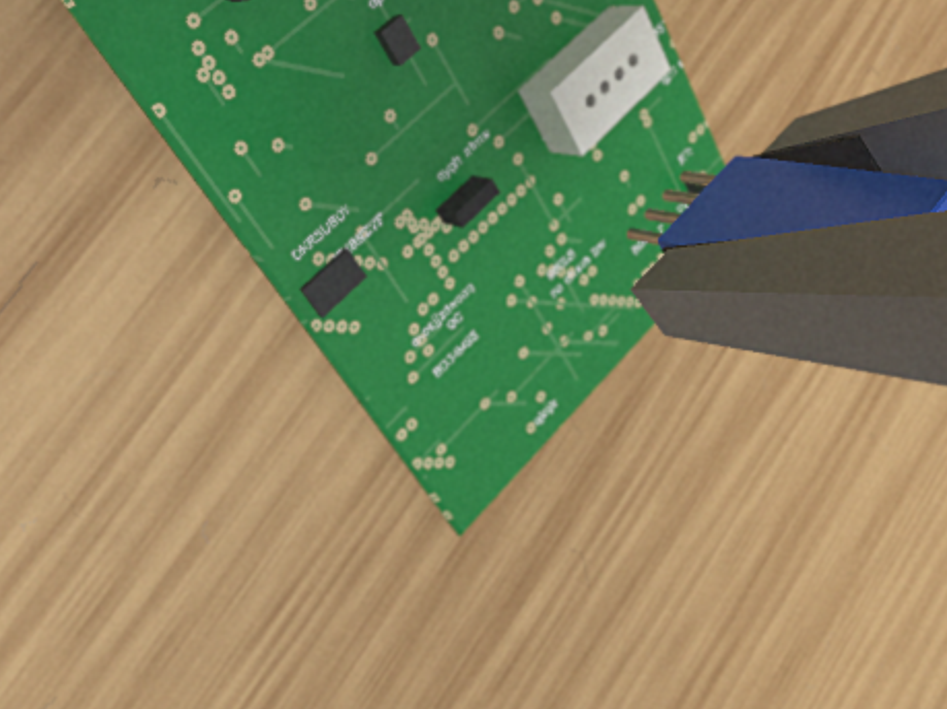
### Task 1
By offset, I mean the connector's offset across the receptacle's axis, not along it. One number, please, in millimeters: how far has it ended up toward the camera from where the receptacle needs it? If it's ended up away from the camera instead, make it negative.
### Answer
+25.8 mm

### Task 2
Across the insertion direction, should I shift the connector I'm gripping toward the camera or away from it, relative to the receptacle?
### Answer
I should shift it away from the camera.

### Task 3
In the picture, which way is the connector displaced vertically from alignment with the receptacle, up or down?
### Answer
Down

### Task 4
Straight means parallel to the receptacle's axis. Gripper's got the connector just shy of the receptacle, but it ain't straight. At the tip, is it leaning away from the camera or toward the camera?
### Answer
Toward

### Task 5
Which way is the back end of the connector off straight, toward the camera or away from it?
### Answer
Away from the camera, by 2°.

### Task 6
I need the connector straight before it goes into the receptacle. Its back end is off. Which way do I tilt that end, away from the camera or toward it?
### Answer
Toward the camera.
